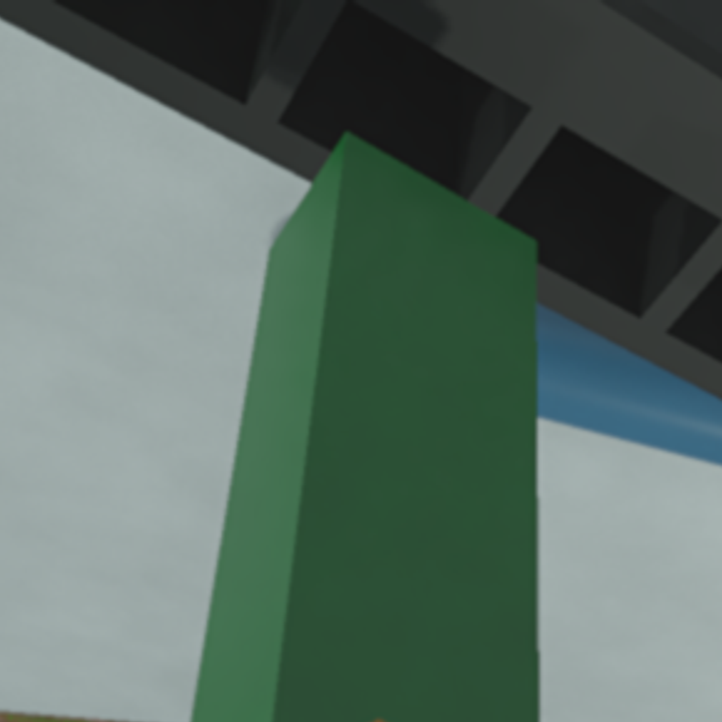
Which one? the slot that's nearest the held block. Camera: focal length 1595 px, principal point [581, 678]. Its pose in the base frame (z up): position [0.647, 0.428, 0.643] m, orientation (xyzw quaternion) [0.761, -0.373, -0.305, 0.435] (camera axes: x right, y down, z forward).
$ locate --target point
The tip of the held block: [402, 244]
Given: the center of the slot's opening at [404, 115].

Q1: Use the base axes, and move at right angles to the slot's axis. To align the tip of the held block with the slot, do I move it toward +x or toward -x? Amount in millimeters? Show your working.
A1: Move to the right ≈ -1.0 mm, along [0.39, -0.91, -0.11]
Move away from the viewer ≈ 0.0 mm, along [-0.88, -0.41, 0.26]
x: -1.0 × 0.39 + 0.0 × -0.88 = -0.4 mm
=> 0.4 mm -x

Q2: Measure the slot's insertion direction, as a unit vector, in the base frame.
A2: [-0.28, 0.00, -0.96]

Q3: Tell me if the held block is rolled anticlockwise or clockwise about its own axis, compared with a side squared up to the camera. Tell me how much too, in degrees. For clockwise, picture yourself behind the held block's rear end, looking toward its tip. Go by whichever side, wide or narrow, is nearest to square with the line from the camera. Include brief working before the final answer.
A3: Across its tip, its midline runs from [306, 191] to [493, 294]
Square to the camera, that would run from [294, 232] to [509, 256]
So it's rolled about 27° clockwise
=> 27 degrees clockwise

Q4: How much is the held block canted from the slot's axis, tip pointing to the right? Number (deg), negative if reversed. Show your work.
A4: Tip at [402, 244]
50 mm back along its center line: [367, 688]
If it were straight, that would be at [362, 684]
The difference has a component of 5.6 px to the right
At about 14.88 px/mm, that's 5.6 / 14.88 = 0.4 mm
Its rear end leans asin(0.4 / 50) = 0° that way
=> 0

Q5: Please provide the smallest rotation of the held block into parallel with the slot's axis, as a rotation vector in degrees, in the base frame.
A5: [-1, 0, 0]
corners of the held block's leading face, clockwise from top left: [346, 131], [536, 240], [452, 344], [269, 248]
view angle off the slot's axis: 31 degrees
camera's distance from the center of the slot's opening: 16.3 cm

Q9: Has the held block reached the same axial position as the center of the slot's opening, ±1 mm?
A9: no
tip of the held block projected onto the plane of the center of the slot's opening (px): [414, 116]
